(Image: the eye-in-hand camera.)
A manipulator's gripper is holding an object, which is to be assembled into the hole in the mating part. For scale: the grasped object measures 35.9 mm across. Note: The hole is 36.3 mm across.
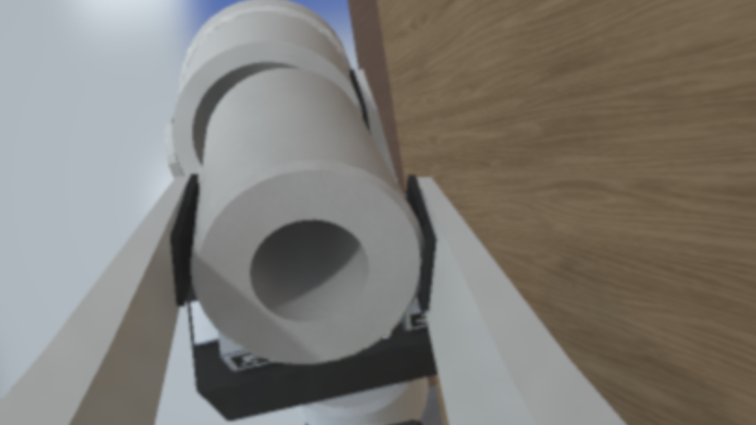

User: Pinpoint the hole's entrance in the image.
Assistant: (267, 135)

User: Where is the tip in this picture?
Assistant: (285, 146)

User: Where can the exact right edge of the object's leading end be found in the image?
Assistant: (364, 140)

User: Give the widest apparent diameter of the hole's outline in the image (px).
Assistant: 151

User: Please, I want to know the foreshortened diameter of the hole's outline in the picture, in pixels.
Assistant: 139

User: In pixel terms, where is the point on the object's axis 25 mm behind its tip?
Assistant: (293, 191)

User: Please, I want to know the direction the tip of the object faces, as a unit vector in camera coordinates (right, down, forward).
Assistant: [-0.03, -0.40, 0.92]

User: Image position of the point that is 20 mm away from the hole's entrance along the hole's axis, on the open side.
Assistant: (268, 171)

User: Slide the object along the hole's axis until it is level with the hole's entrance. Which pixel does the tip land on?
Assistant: (283, 128)

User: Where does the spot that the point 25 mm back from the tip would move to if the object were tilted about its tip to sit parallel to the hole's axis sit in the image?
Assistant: (289, 197)

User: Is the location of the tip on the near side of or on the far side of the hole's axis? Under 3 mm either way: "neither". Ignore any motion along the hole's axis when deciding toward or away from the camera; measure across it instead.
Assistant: neither

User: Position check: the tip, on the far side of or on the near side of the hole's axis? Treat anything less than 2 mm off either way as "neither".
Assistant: neither

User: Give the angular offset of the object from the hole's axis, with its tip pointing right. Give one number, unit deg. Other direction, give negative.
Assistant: -2

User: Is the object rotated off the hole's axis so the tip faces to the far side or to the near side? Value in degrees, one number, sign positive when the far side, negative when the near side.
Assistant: 3

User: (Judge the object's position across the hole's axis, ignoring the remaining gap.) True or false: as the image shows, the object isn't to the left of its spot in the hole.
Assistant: True

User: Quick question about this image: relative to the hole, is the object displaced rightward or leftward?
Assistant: It's displaced rightward.
